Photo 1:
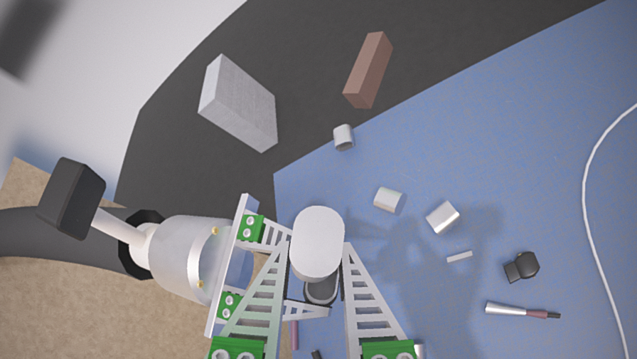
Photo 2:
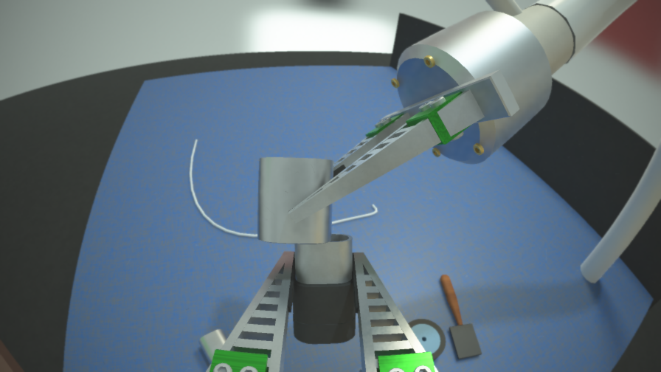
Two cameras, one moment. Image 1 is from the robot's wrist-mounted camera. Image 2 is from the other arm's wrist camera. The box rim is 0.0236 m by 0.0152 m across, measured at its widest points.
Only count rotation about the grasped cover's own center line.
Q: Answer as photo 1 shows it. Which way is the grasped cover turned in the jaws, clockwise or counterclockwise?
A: Clockwise

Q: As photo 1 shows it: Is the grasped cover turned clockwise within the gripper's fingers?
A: Yes

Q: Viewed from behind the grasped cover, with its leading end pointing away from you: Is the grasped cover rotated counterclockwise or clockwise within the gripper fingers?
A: Clockwise
